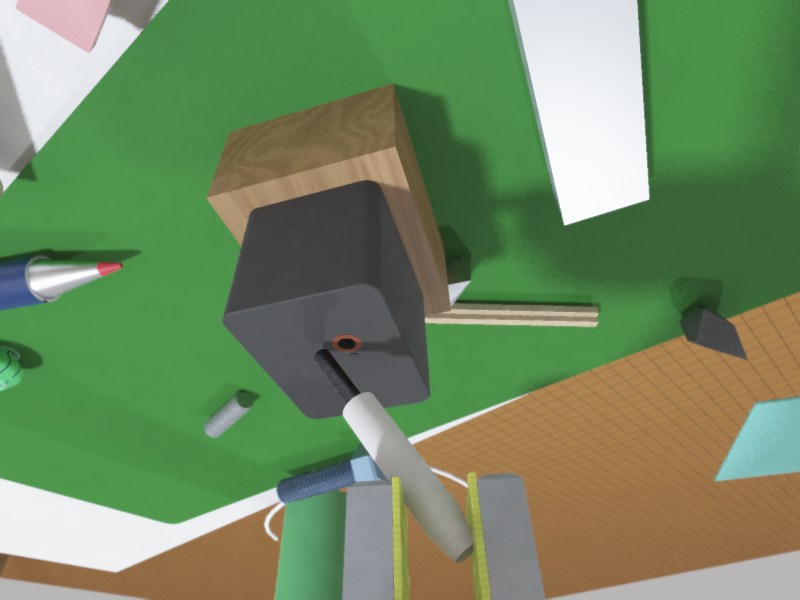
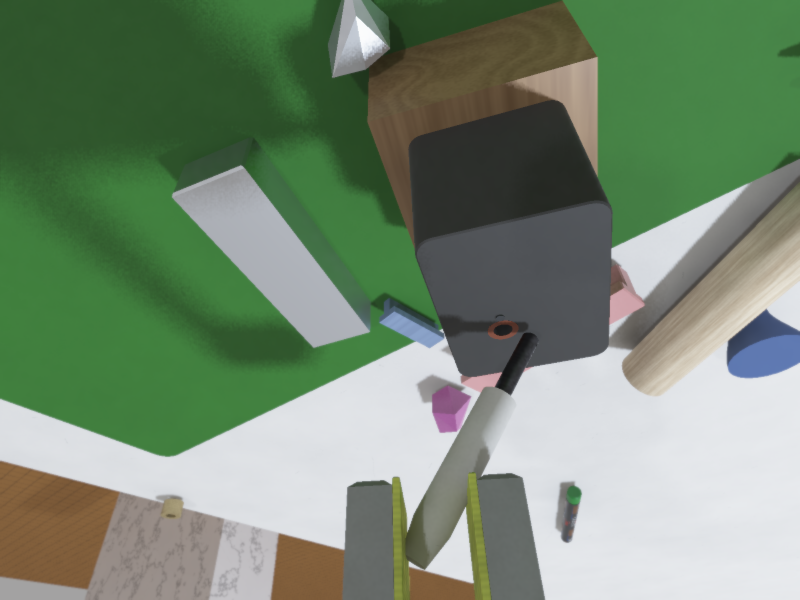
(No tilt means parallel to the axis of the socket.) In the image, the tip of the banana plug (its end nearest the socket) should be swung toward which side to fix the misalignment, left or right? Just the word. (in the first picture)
right

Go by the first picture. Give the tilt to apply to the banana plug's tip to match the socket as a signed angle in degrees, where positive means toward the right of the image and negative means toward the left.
+31°

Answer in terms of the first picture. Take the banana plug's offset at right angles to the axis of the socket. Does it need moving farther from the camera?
No.

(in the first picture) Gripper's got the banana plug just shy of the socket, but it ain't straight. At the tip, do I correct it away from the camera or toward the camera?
Toward

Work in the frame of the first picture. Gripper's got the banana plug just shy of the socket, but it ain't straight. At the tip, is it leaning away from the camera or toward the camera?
Away

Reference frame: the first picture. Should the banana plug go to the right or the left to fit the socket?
It should go to the right.

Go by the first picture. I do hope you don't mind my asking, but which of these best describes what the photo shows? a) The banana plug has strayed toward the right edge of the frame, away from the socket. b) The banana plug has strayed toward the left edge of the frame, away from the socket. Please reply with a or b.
b

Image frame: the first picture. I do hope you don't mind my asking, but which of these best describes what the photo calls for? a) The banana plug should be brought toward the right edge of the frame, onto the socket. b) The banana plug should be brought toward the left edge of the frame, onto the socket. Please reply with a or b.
a
